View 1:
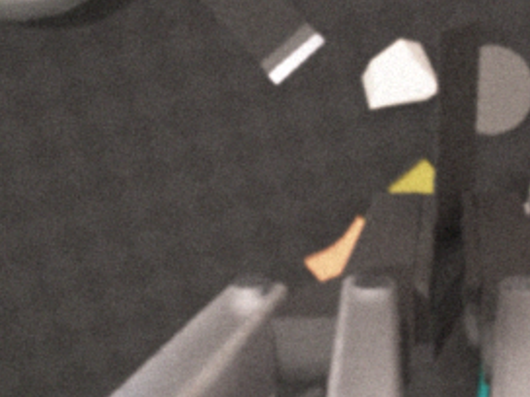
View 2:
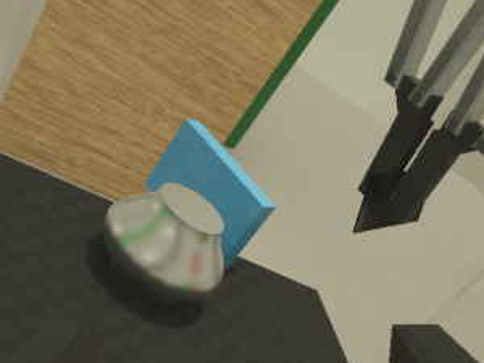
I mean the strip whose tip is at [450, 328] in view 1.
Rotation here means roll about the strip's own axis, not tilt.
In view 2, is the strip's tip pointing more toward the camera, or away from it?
Toward
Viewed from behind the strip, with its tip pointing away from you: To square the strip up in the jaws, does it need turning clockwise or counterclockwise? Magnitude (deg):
Counterclockwise, 15.3°
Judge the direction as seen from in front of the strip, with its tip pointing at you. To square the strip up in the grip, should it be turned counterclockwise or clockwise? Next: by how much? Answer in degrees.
Clockwise, 15.3°
